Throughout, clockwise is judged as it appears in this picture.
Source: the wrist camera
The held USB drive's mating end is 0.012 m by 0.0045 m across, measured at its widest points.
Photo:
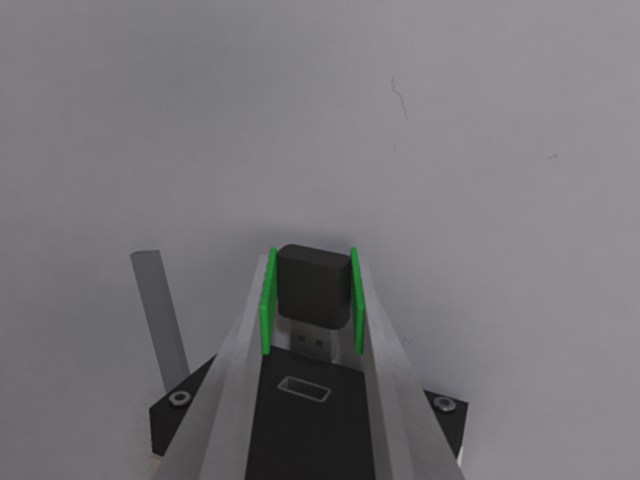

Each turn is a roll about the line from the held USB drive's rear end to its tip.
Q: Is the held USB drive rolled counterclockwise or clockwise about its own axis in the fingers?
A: clockwise

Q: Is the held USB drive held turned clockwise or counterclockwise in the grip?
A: clockwise
